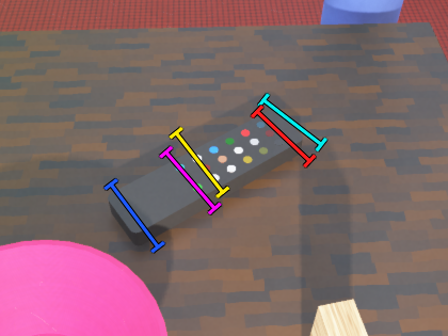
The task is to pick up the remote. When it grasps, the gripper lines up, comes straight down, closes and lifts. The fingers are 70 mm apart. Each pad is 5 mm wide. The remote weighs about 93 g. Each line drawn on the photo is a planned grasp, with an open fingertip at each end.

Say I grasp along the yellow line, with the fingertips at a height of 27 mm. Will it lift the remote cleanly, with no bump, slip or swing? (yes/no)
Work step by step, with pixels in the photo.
Open fingertips: [176, 132] and [222, 192]
Way in: clear.
Between the pads: nothing. They close 10 mm short of it.
Answer: no
